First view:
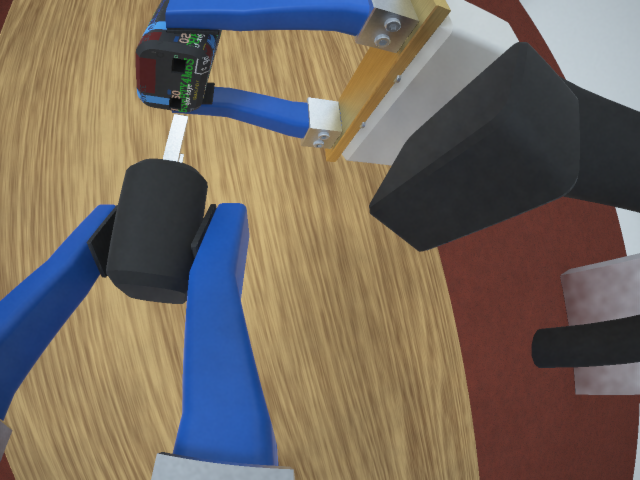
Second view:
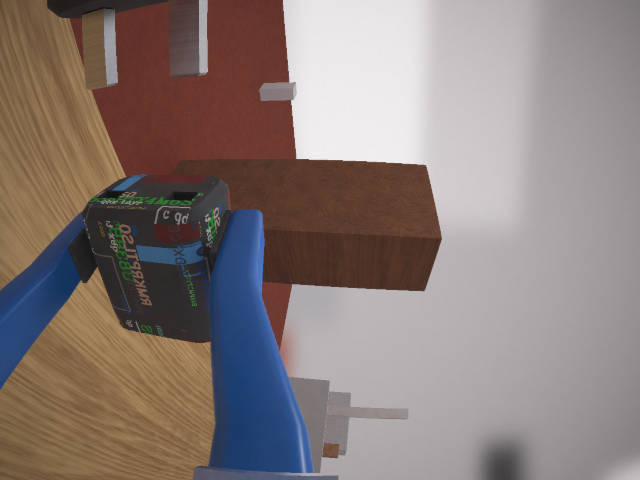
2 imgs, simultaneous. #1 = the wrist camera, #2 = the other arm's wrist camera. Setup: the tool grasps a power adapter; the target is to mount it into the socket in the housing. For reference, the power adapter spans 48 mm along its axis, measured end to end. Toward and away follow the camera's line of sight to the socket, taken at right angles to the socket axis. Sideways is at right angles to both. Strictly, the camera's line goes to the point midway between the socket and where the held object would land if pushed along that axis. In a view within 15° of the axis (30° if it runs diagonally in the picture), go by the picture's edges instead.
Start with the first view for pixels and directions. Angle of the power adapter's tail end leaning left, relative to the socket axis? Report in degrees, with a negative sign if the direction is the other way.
0
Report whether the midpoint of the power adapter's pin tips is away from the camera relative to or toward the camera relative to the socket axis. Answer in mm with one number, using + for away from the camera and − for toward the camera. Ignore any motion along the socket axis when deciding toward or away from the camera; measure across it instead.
-8.9
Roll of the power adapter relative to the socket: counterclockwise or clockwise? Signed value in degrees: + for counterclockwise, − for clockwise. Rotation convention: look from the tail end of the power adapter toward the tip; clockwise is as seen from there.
0
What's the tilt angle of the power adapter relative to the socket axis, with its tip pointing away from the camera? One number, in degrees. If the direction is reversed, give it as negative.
0
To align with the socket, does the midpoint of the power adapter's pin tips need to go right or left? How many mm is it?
left, 6.0 mm
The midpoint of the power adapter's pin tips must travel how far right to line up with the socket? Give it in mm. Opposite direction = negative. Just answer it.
-6.0
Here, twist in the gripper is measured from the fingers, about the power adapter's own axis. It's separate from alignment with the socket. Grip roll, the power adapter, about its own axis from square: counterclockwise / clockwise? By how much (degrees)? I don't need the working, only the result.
clockwise, 22°
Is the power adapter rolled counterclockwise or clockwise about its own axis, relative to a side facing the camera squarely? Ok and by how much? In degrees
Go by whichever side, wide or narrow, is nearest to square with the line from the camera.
counterclockwise, 5°
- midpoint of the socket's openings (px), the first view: [176, 86]
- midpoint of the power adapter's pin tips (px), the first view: [179, 140]
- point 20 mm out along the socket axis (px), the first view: [164, 128]
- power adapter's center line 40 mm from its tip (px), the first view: [156, 265]
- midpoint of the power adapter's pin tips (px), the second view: [142, 81]
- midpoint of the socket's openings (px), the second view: [144, 194]
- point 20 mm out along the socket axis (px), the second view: [132, 117]
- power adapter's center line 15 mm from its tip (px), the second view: [139, 11]
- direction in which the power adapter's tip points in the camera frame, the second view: [-0.03, 0.86, 0.50]
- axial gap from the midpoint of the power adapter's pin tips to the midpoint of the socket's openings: 28.6 mm
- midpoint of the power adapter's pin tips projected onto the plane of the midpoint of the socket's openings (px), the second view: [157, 207]
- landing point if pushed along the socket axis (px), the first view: [196, 74]
